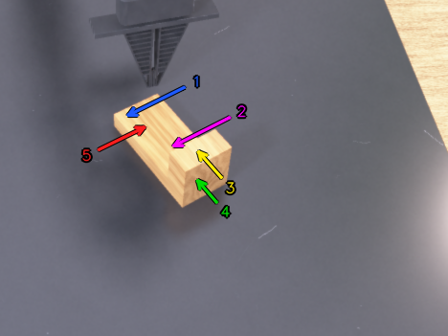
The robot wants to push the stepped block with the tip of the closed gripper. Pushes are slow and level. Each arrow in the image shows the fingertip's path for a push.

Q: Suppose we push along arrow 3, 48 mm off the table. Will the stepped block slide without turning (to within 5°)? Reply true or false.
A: true
